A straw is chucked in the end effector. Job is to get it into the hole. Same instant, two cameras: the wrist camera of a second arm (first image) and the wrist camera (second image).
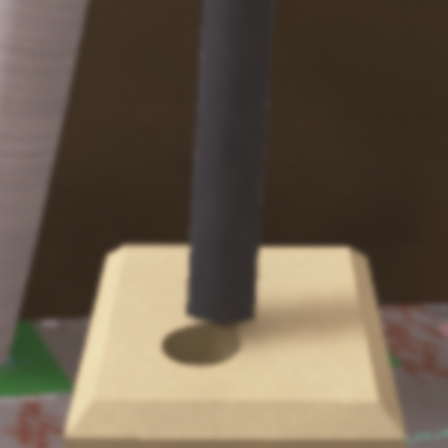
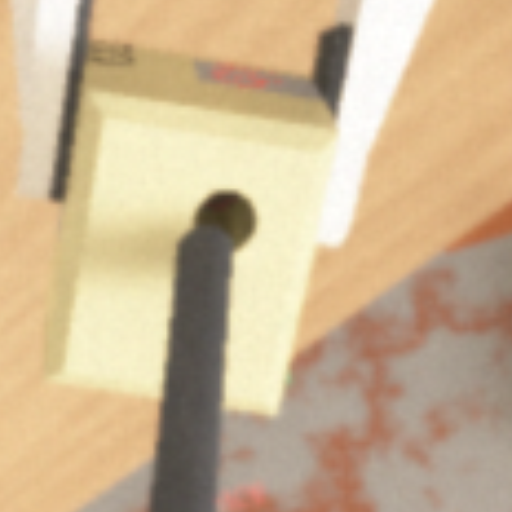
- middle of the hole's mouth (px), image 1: [201, 344]
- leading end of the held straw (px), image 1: [220, 315]
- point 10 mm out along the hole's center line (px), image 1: [200, 244]
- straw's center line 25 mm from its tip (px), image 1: [236, 43]
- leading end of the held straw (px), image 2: [205, 251]
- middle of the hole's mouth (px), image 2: [225, 222]
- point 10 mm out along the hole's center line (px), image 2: [232, 248]
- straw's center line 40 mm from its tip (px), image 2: [183, 497]
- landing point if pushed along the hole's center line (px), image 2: [204, 247]
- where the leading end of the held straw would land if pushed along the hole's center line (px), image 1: [220, 327]
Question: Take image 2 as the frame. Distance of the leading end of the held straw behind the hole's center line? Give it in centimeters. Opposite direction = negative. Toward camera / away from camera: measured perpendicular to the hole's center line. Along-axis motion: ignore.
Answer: 0.21
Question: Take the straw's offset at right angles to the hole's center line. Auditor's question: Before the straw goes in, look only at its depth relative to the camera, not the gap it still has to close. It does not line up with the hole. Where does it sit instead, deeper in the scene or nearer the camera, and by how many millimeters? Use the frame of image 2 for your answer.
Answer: Deeper in the scene, 2.1 mm
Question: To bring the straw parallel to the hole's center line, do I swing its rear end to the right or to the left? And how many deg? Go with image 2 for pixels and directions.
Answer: right, 10.9 deg
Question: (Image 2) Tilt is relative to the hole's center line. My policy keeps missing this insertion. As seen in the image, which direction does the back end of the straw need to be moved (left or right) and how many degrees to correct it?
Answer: Right, 10.9 degrees
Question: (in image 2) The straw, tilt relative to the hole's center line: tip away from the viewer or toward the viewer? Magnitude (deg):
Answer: toward, 15.9 deg
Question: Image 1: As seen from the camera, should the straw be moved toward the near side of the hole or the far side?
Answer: near
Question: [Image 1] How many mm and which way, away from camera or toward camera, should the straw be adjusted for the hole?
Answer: 3.1 mm toward the camera.
